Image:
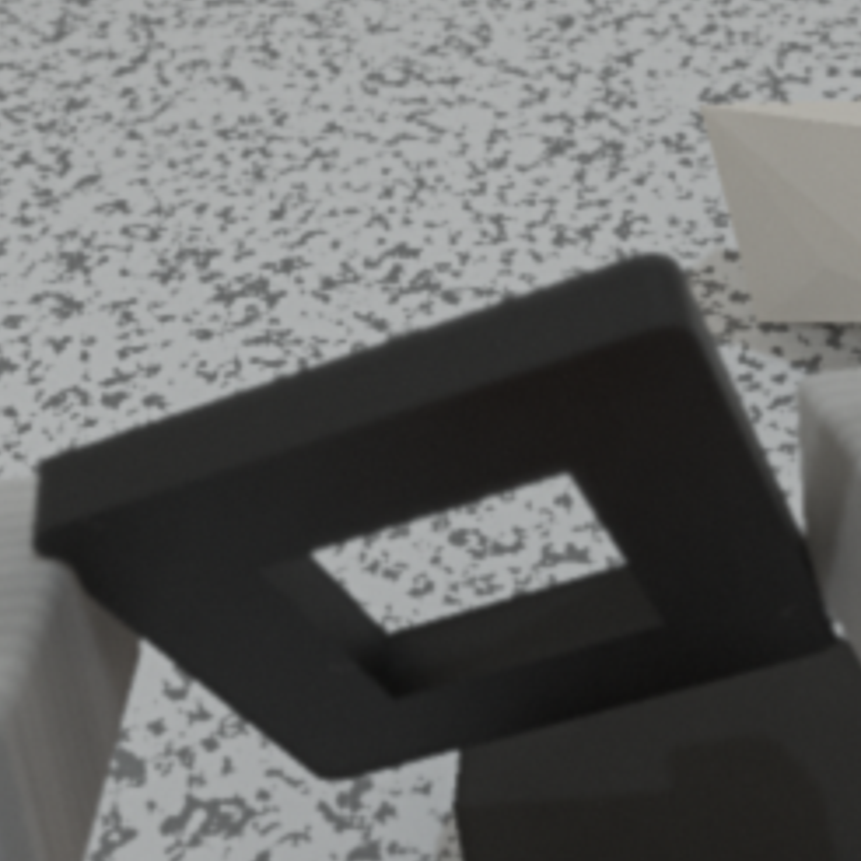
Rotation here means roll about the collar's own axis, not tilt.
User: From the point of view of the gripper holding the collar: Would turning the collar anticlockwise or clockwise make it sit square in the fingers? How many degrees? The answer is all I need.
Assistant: Clockwise, 18°
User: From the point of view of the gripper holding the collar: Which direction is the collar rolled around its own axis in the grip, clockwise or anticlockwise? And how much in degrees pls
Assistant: Anticlockwise, 18°
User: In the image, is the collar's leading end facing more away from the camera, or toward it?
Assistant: Away
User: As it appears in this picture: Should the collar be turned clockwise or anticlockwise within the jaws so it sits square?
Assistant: Clockwise
